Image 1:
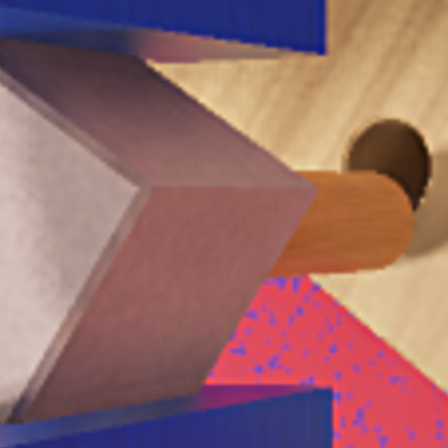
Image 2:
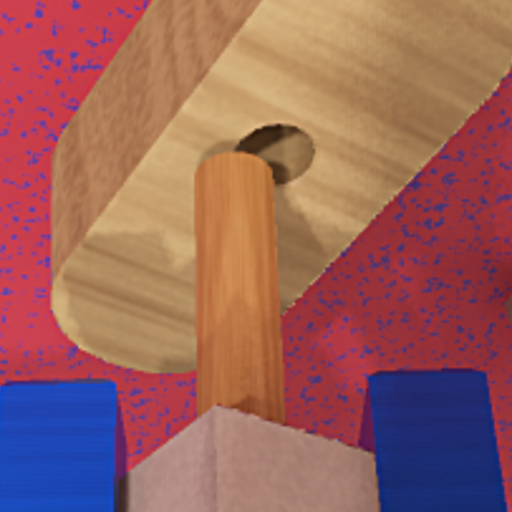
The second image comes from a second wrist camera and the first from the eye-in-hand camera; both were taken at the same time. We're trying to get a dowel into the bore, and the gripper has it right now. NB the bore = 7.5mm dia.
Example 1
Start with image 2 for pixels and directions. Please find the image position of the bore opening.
[275, 158]
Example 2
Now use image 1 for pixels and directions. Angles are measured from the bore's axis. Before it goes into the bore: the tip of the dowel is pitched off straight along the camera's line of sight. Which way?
Away from the lens
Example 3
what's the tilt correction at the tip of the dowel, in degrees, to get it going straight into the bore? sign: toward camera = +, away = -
+9.2°
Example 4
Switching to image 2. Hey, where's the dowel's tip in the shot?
[233, 177]
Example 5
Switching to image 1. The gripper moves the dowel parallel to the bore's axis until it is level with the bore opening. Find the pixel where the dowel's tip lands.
[385, 223]
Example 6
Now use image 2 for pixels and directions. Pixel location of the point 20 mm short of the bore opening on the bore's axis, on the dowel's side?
[303, 317]
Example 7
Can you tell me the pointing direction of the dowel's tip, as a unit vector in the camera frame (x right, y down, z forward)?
[-0.02, -0.84, 0.54]
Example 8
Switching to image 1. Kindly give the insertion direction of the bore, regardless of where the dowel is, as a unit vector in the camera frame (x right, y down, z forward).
[0.51, 0.06, 0.86]
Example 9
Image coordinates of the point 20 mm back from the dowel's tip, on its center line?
[237, 224]
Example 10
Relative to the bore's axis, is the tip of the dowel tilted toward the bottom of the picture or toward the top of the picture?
Up
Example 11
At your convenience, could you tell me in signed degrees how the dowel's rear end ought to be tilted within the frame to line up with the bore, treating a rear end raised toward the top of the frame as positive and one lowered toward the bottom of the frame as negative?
+2.8°
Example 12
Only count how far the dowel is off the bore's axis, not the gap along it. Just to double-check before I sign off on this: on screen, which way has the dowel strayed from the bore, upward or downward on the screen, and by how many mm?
Downward, 4.1 mm
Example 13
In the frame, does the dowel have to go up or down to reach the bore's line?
It has to go up in the frame.
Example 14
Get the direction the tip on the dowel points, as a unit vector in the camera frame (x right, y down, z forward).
[0.38, -0.01, 0.93]
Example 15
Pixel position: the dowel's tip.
[368, 222]
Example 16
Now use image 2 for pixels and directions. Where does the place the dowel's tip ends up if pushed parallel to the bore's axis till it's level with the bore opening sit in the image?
[231, 161]
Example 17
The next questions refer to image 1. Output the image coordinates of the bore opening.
[385, 168]
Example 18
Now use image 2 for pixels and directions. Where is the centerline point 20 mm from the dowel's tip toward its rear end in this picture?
[239, 365]
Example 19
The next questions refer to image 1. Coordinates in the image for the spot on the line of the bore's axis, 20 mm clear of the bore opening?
[219, 143]
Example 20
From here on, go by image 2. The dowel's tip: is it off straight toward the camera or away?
Toward, by 8.3°.
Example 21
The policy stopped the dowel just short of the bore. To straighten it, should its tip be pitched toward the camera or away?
Its tip should be pitched away from the camera.
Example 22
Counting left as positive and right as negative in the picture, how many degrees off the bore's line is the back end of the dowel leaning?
4.9°
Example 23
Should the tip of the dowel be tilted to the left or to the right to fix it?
The tip should be tilted to the left.
